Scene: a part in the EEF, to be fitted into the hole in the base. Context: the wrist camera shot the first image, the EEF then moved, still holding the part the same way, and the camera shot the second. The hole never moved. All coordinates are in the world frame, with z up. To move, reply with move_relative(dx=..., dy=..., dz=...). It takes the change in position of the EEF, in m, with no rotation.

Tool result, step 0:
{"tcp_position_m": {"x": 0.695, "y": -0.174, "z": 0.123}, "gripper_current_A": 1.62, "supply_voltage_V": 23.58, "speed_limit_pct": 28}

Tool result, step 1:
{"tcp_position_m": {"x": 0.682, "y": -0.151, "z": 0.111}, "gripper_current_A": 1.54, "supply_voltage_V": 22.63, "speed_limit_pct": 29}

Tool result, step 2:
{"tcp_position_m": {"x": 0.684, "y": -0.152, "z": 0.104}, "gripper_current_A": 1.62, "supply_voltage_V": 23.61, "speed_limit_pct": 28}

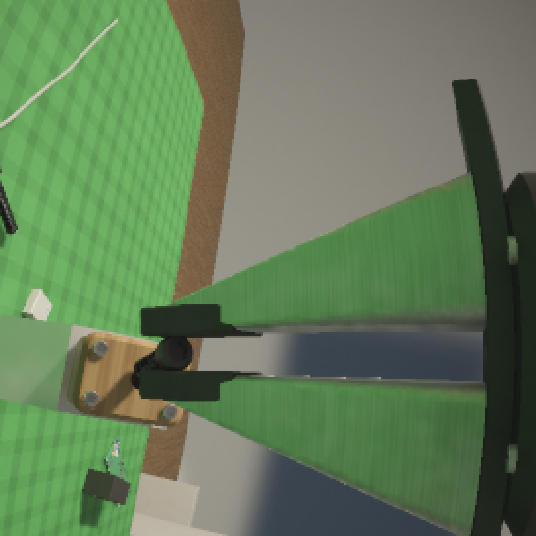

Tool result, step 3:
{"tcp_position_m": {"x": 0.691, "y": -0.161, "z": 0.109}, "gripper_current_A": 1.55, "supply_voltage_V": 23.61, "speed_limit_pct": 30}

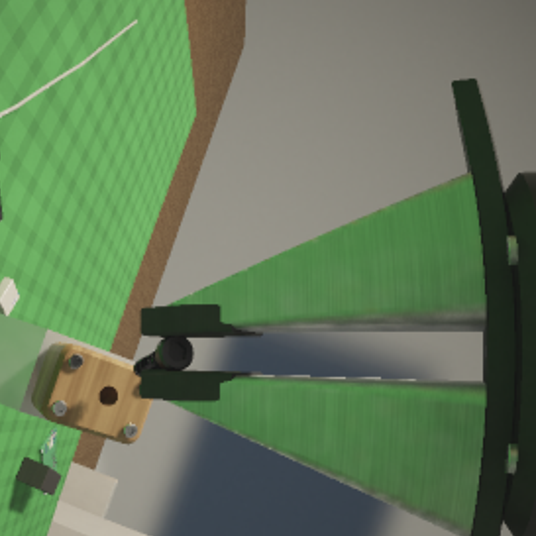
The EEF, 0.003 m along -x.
move_relative(dx=-0.003, dy=0.000, dz=0.000)
